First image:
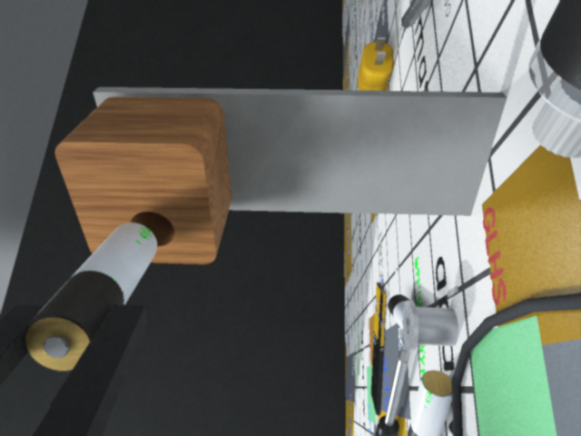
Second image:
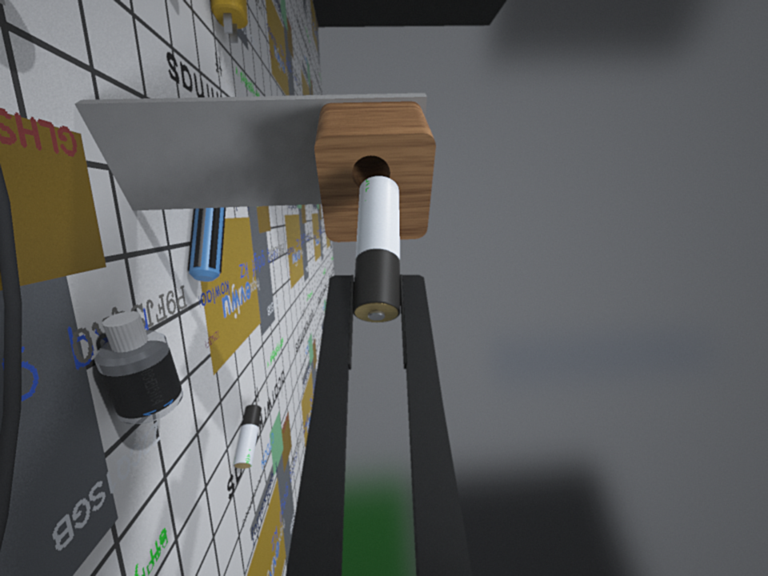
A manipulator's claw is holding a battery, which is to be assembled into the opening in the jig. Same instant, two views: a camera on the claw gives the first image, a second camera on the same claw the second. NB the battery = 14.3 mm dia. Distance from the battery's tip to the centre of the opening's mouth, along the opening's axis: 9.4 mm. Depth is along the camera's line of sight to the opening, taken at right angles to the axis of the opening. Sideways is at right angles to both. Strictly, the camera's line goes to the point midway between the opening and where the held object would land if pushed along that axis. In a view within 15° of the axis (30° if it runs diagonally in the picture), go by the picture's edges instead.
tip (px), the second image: (379,190)

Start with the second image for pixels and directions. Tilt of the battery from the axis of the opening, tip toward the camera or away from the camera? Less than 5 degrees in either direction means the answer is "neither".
toward
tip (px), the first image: (134,243)

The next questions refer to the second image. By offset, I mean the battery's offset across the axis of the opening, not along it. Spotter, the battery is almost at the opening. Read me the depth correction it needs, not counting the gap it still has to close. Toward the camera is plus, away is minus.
+1.9 mm

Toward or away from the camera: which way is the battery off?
Away from the camera
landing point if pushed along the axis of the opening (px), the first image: (144,225)
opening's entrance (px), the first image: (152,229)
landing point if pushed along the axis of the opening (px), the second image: (377,178)
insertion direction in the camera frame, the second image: [-0.07, -0.69, 0.72]
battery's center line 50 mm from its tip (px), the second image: (376,313)
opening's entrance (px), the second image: (371,174)
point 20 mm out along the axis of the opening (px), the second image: (373,201)

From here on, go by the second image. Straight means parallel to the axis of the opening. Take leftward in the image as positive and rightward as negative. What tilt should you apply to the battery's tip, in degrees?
6°

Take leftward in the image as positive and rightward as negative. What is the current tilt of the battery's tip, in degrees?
-6°
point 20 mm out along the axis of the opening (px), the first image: (131,271)
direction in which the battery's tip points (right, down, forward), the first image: [-0.03, -0.35, 0.94]
